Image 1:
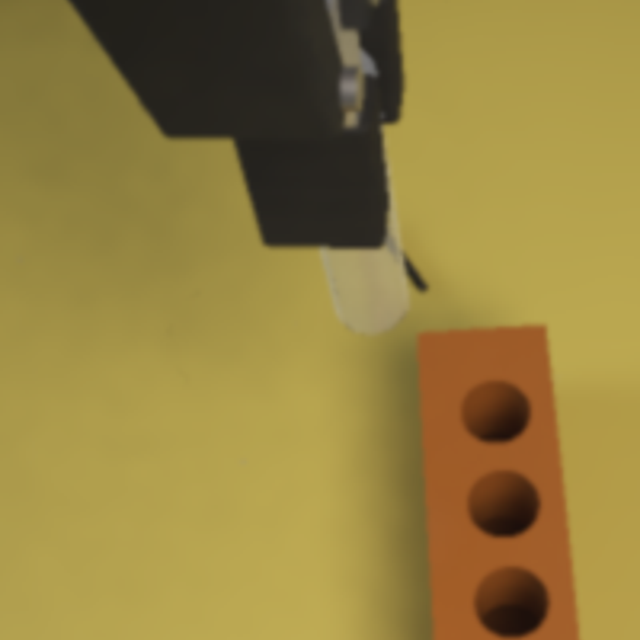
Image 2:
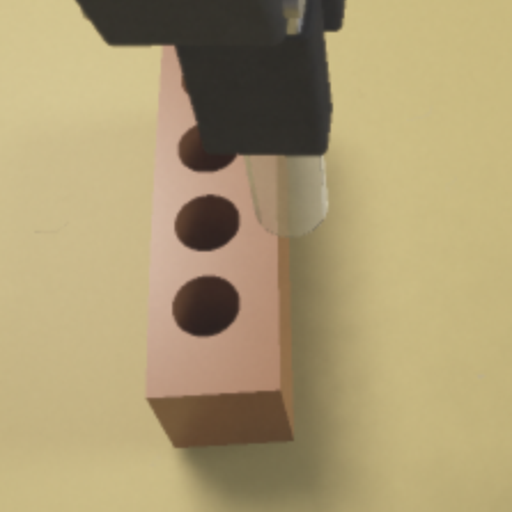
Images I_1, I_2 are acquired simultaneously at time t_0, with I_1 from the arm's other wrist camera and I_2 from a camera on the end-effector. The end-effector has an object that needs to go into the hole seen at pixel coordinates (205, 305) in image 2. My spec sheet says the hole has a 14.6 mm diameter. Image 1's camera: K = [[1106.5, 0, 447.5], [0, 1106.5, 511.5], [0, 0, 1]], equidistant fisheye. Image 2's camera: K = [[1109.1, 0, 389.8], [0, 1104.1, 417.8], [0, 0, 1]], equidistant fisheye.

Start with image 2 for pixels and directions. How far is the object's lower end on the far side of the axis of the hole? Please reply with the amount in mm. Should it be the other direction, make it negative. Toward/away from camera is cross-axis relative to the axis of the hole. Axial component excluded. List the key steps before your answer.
Image 2: tip at (291, 208), hole at (205, 305)
Image 1: tip at (372, 305), hole at (495, 411)
Let g be the gap along the axis, d the offset away from image 2's camera, and s the offset to the right in image 2
s ≈ 20.5 mm
In image 2 it looks 11.1 mm out along the axis: 0.47 g + 0.88 d - 0.08 s = 11.1
In image 1 it looks 18.4 mm out along the axis: 0.44 g - 0.85 d - 0.27 s = 18.4
Solving: g = 40.5 mm, d = -7.2 mm
Final answer: -7.2
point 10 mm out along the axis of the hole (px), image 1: (496, 389)
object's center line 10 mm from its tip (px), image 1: (366, 273)
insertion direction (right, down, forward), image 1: [0.03, 0.36, 0.93]
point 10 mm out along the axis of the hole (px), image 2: (198, 283)
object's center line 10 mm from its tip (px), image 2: (287, 177)
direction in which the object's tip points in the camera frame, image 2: [0.00, 0.35, 0.94]
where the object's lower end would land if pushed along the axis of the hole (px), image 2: (308, 309)
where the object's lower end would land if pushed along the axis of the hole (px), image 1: (391, 407)

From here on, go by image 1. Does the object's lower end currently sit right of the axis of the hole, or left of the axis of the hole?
left

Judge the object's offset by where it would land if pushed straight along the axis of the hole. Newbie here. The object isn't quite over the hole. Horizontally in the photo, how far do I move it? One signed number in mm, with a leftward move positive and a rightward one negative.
-21.5 mm
